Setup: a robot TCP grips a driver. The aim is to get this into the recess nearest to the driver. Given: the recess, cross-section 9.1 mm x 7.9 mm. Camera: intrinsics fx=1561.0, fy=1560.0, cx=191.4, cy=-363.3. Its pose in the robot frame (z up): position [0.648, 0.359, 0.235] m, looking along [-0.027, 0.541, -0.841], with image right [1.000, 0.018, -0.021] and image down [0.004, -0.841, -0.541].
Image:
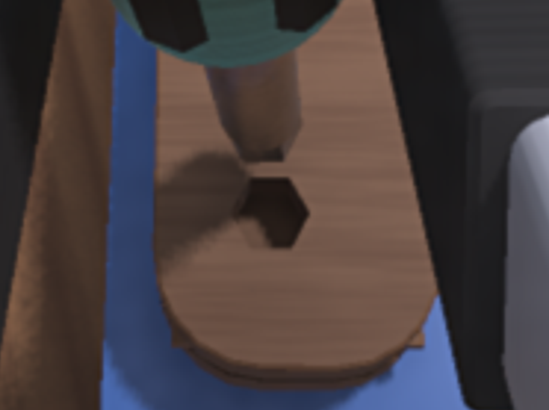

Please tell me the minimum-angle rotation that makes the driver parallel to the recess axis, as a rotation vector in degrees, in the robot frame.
[-4, 3, 0]

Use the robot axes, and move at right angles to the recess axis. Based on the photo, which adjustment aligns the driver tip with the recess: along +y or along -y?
-y

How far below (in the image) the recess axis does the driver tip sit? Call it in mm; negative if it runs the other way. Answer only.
-6.3

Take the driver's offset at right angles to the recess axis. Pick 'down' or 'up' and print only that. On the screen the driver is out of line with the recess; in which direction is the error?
up

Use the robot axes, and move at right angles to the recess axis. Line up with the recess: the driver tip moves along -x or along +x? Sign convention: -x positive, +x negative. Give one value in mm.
-1.0

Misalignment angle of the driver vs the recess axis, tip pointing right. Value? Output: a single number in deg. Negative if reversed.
3

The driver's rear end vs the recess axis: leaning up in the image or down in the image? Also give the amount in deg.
Down, 4°

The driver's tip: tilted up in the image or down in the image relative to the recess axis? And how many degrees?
Up, 4°

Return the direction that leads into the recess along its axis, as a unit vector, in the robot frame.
[0.00, 0.00, -1.00]

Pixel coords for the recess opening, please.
(270, 213)

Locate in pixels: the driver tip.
(262, 128)

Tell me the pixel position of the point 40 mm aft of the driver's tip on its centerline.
(245, 32)

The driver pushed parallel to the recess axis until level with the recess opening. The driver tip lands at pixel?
(261, 156)
